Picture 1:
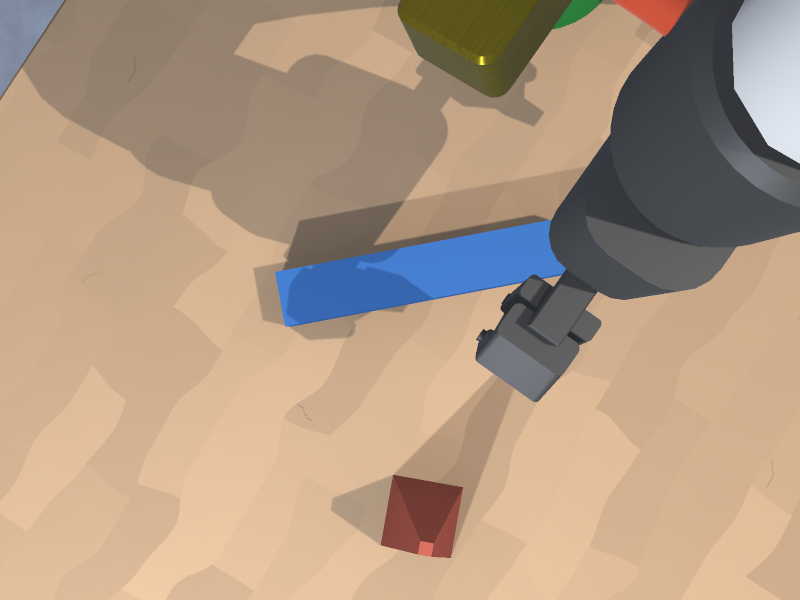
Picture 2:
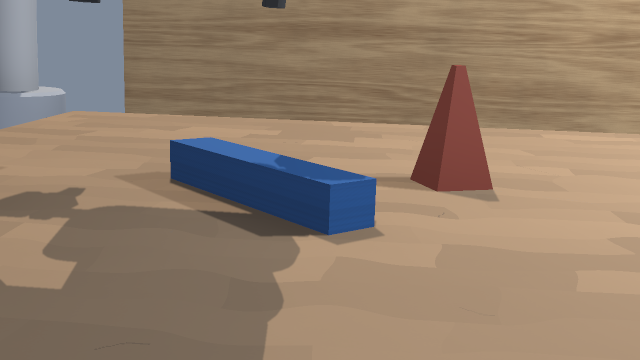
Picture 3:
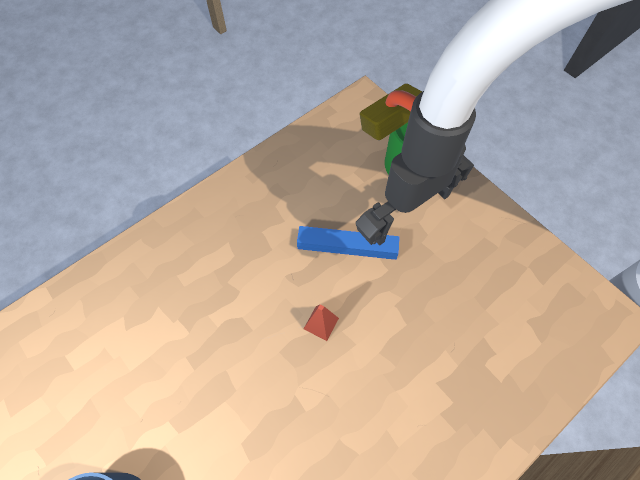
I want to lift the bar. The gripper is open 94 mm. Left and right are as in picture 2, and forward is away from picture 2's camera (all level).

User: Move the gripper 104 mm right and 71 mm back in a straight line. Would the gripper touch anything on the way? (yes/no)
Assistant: no
